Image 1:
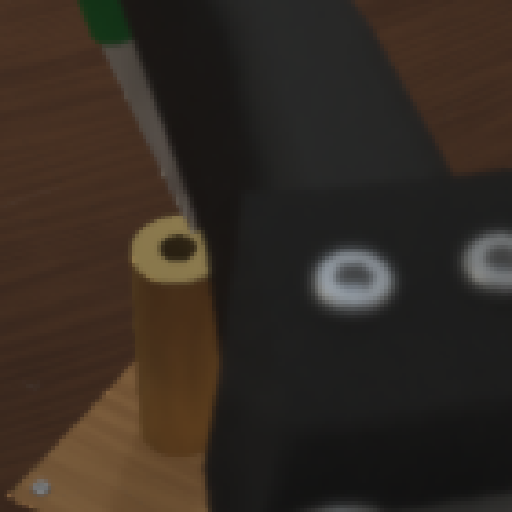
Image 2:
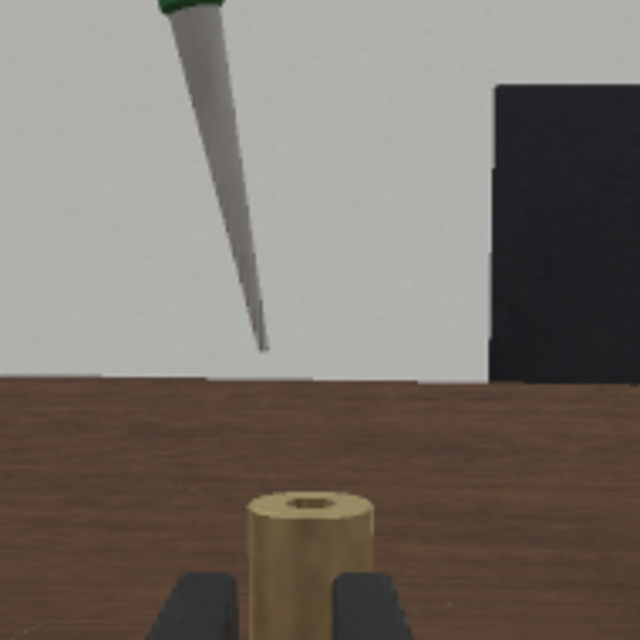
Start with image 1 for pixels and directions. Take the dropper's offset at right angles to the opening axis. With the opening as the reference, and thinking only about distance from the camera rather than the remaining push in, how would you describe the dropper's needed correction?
Further from the camera
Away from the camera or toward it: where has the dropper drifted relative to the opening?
Toward it
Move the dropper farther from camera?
Yes
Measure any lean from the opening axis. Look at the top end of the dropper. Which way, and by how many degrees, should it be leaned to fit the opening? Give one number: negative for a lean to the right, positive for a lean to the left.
-13°
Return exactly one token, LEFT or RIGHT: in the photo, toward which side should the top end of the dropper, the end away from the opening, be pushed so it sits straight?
RIGHT
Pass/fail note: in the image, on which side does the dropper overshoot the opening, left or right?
Right
